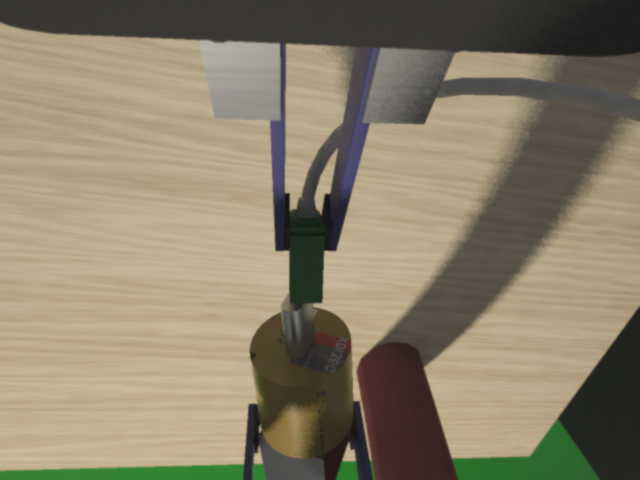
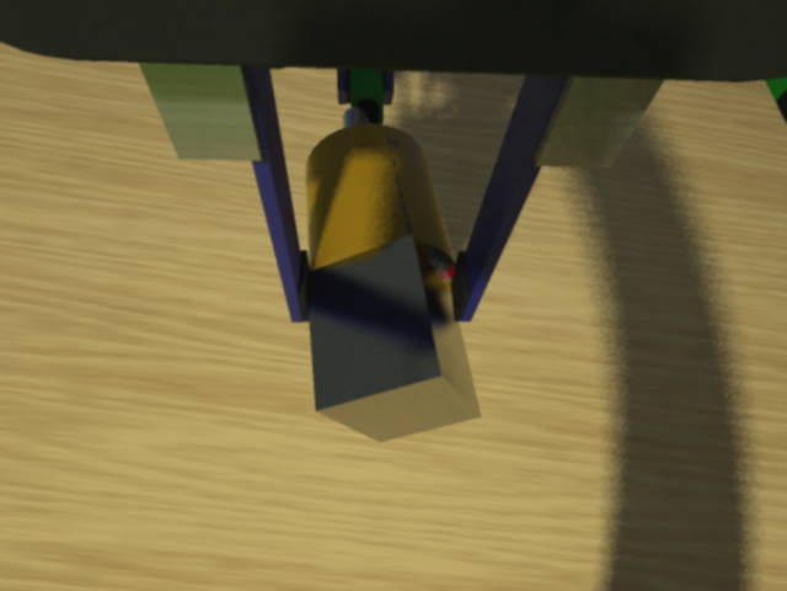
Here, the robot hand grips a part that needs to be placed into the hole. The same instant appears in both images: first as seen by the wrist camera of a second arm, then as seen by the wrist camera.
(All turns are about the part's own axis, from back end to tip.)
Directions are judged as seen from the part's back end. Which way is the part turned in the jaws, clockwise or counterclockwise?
Counterclockwise

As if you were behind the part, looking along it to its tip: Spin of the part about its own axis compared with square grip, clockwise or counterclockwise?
Counterclockwise
